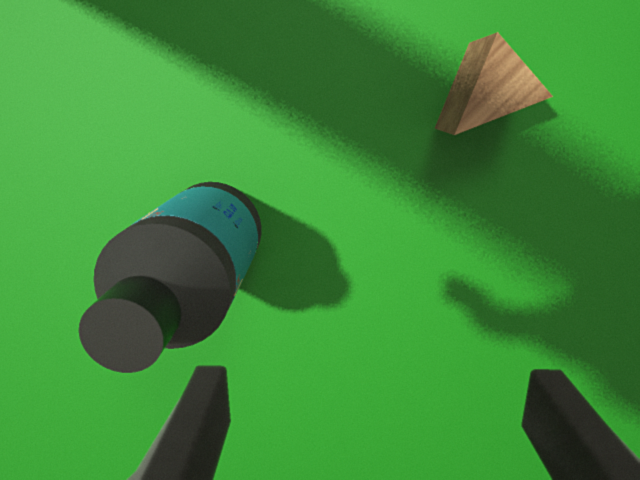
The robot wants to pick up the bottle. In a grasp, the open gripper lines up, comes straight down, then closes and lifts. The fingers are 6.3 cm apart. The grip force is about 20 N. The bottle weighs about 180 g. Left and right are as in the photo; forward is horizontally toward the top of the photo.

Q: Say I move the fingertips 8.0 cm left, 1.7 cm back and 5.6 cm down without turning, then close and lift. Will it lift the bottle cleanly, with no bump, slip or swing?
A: Yes.
